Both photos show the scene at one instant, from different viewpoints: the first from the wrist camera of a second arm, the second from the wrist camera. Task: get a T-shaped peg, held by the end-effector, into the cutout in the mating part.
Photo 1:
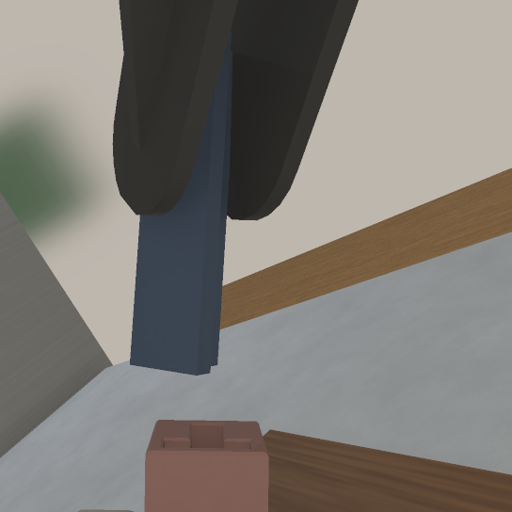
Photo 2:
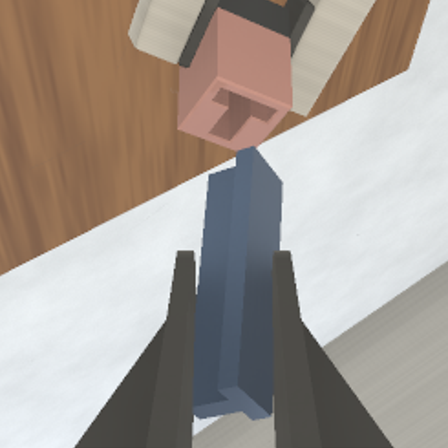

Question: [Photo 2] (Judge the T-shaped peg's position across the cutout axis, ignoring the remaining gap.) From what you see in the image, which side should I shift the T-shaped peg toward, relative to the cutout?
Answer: The left
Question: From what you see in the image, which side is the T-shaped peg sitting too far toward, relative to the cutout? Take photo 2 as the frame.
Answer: The right
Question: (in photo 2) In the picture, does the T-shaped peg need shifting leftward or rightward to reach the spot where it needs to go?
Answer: It needs shifting leftward.
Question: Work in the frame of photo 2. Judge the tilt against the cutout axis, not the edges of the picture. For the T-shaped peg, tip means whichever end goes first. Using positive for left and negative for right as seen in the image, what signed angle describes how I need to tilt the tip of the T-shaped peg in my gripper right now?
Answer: 3.6°
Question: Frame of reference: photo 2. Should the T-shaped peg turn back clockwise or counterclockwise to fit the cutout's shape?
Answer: counterclockwise
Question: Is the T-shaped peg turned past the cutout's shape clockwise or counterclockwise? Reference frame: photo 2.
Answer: clockwise
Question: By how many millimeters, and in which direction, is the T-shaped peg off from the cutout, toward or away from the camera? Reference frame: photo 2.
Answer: 4.2 mm away from the camera
